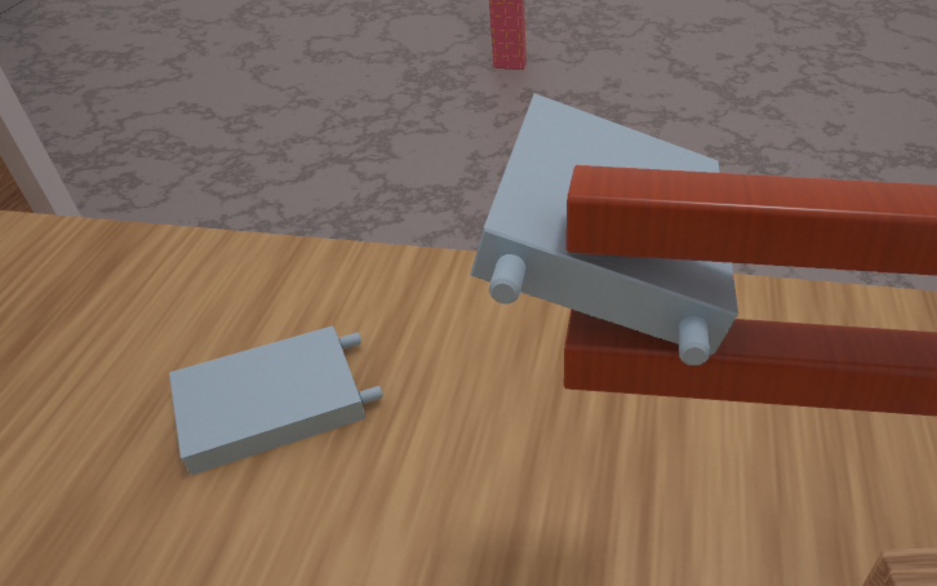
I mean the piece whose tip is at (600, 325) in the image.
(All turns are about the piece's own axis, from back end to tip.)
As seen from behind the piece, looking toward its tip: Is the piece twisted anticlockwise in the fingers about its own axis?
Yes

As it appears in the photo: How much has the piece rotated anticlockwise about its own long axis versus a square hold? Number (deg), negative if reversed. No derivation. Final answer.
-18

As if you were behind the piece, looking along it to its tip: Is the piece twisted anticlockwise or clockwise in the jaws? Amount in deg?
18° anticlockwise
